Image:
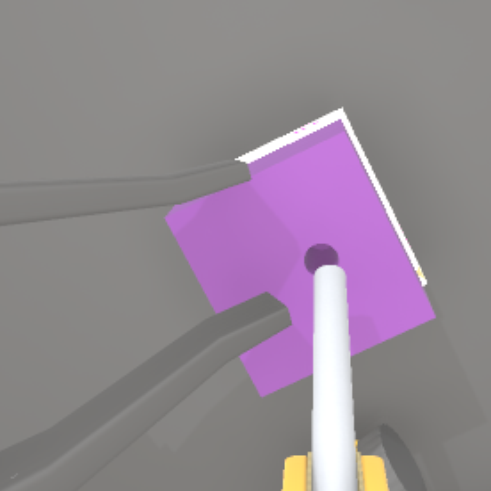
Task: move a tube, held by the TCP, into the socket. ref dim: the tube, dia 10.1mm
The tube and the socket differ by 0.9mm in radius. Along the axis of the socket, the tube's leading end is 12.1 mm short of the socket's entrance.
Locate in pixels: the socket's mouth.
(321, 260)

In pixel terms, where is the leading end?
(329, 276)

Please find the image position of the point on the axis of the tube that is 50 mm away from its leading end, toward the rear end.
(333, 435)

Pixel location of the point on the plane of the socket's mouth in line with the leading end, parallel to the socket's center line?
(329, 260)

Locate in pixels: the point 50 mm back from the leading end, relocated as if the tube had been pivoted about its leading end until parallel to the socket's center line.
(334, 373)

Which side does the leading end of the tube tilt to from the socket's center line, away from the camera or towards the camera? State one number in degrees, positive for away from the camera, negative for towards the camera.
-20.9

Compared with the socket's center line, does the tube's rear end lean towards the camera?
No

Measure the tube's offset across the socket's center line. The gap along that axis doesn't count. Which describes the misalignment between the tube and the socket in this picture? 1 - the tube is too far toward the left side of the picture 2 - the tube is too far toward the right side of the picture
2
